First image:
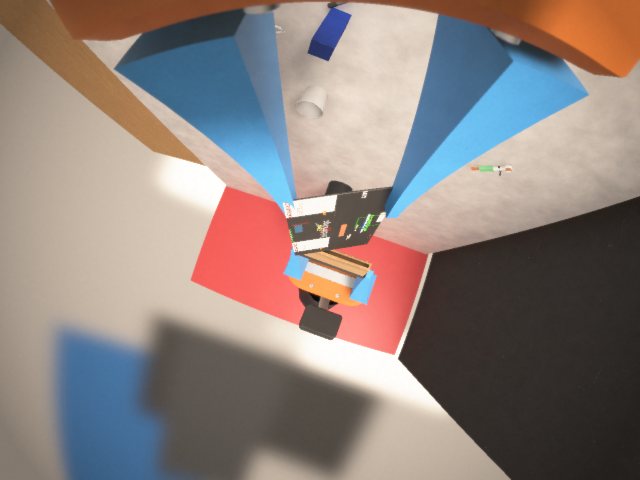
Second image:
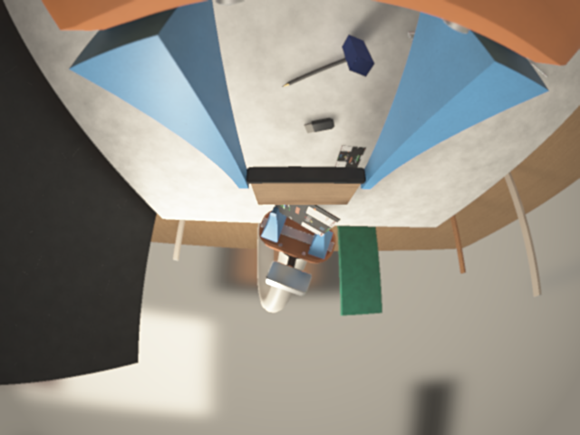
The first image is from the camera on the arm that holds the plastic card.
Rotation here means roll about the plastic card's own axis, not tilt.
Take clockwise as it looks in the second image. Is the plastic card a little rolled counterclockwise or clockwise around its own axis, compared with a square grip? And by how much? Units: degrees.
Clockwise, 10°

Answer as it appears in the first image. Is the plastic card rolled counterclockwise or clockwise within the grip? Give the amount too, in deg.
Counterclockwise, 10°

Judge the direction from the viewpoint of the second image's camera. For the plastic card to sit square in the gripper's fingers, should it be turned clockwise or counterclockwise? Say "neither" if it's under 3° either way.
Counterclockwise

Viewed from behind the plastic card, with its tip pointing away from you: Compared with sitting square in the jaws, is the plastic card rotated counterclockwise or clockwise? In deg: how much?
Counterclockwise, 10°
